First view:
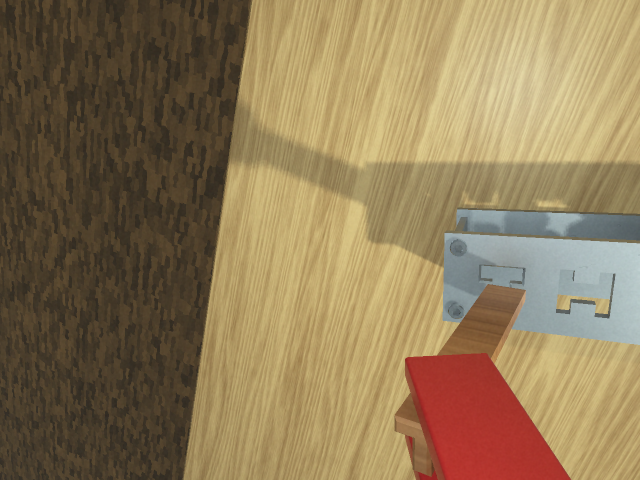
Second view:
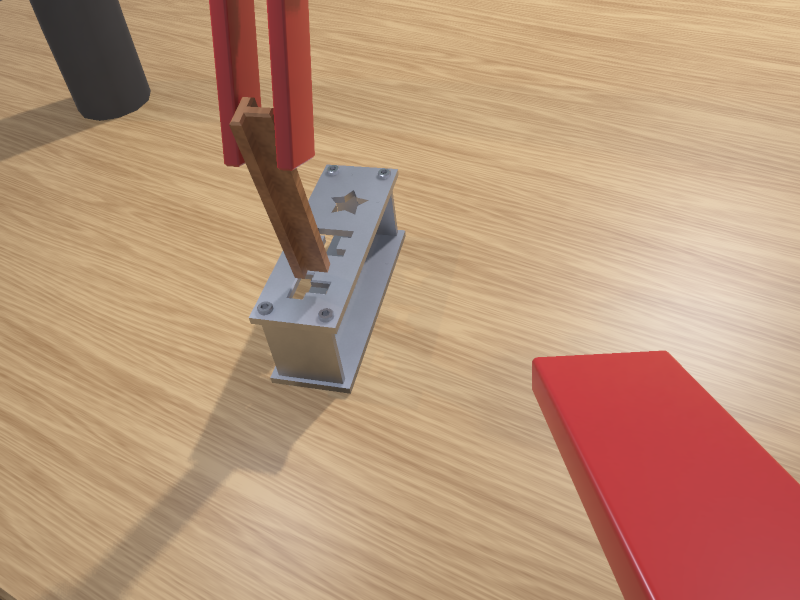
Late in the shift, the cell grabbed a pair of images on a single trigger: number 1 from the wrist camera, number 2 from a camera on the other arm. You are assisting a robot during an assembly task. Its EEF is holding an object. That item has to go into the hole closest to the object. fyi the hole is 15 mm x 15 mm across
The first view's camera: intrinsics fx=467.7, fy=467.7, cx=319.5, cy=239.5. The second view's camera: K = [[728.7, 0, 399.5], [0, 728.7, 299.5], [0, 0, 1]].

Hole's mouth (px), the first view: (500, 286)
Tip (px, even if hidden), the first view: (505, 302)
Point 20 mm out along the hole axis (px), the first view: (498, 307)
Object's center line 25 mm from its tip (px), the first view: (489, 332)
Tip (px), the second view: (314, 268)
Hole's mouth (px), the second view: (310, 286)
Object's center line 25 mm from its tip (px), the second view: (300, 230)
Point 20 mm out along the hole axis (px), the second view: (301, 251)
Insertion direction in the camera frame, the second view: [0.09, 0.69, 0.71]
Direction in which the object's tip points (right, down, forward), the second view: [0.13, 0.55, 0.82]
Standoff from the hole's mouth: 8.9 mm
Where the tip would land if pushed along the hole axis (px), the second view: (318, 283)
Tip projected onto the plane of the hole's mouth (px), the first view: (506, 293)

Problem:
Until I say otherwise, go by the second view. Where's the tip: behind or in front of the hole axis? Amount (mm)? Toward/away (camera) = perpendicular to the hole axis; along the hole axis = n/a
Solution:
0.7 mm behind

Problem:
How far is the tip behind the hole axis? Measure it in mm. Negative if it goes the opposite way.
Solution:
0.7

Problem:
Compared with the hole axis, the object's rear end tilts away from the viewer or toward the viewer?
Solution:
Toward

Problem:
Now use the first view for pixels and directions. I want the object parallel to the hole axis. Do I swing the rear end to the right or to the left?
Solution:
Right

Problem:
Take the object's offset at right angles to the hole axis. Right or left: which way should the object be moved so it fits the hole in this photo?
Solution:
left
